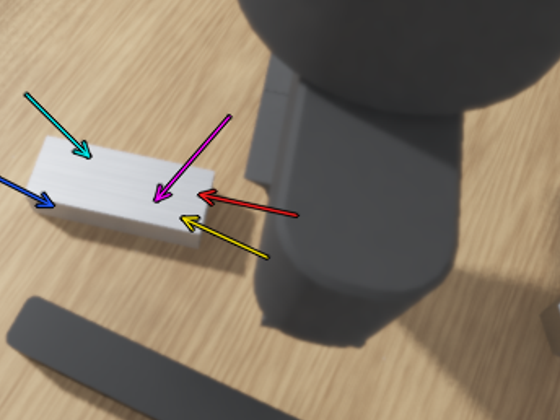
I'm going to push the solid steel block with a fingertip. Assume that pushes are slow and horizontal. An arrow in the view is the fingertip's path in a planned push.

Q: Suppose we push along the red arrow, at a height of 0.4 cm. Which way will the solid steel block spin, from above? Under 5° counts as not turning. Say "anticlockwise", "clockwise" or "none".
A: none
